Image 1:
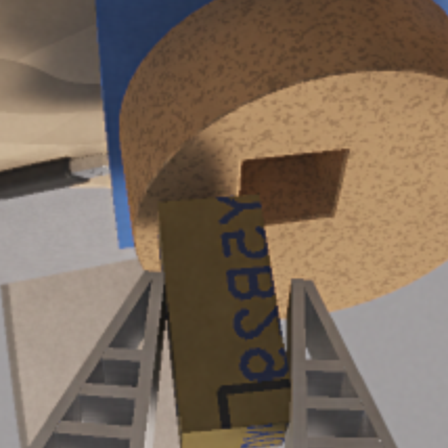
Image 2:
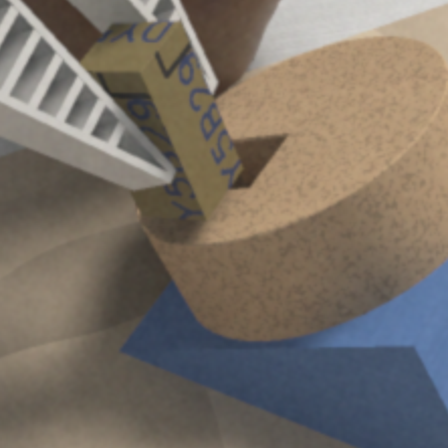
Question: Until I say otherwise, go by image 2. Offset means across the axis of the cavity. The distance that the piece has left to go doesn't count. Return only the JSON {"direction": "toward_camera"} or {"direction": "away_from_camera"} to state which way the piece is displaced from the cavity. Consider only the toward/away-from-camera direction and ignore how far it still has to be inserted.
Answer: {"direction": "toward_camera"}
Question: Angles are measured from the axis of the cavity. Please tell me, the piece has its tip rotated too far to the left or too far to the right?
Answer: Too far to the left.
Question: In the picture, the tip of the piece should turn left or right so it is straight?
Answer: right
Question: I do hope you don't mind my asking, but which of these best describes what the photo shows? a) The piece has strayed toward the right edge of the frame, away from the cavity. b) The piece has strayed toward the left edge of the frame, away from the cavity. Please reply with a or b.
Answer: b
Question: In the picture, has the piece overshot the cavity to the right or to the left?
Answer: It has overshot to the left.
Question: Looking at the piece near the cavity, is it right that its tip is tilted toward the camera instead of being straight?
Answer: No
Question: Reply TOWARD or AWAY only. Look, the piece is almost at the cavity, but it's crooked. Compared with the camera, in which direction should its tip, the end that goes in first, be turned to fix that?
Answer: TOWARD
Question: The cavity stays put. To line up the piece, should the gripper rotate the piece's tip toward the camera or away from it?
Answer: Rotate the tip 8° toward the camera.
